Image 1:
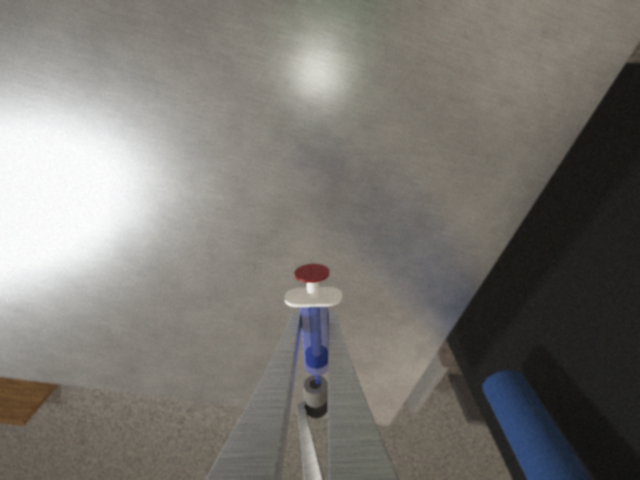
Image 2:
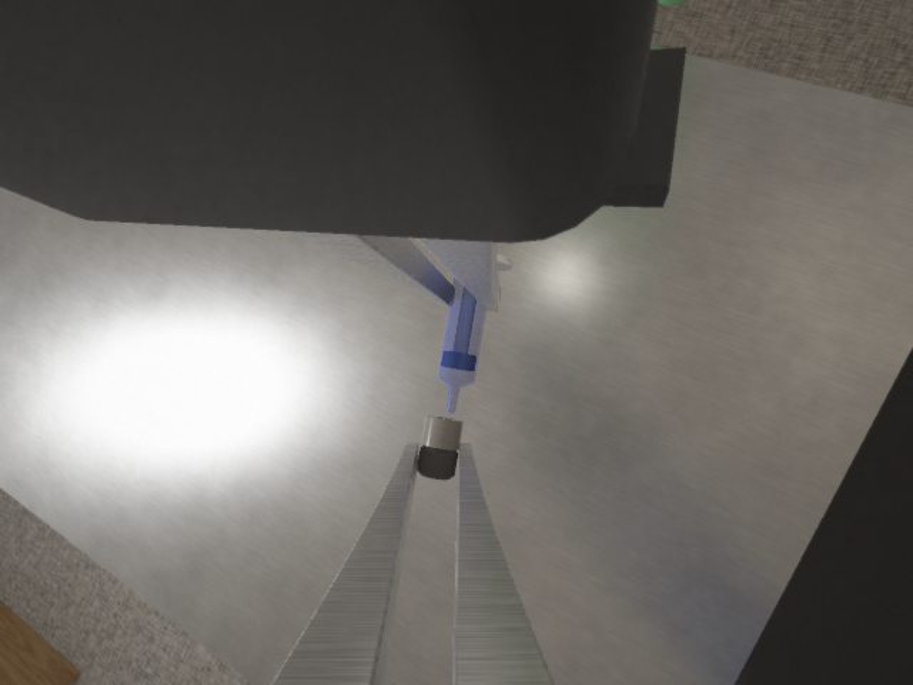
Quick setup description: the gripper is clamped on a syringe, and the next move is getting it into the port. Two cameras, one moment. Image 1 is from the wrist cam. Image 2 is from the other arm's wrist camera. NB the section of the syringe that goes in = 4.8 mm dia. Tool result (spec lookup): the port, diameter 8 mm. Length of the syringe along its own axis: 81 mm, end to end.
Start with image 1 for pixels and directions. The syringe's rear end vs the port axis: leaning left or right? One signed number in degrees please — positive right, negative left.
0.0

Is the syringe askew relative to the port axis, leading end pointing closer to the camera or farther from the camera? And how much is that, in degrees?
0.0 degrees

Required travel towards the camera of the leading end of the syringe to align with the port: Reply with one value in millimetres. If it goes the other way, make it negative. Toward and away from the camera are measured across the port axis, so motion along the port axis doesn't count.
-1

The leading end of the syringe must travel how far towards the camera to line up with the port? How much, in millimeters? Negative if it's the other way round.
-1

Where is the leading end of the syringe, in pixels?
(318, 381)

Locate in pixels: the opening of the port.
(315, 384)

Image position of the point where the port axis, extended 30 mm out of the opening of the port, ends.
(313, 348)

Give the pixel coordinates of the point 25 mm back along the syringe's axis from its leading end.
(316, 352)

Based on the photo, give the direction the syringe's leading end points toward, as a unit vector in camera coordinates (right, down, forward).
[0.03, 0.91, 0.41]

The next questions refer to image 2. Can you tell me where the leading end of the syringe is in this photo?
(450, 412)

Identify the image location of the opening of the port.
(444, 418)

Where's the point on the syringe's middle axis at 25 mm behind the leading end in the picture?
(460, 353)

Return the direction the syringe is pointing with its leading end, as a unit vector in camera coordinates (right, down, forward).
[-0.16, 0.98, -0.10]

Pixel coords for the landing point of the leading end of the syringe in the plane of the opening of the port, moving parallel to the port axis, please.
(449, 418)

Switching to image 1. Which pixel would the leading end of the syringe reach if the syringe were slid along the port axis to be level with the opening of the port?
(318, 384)
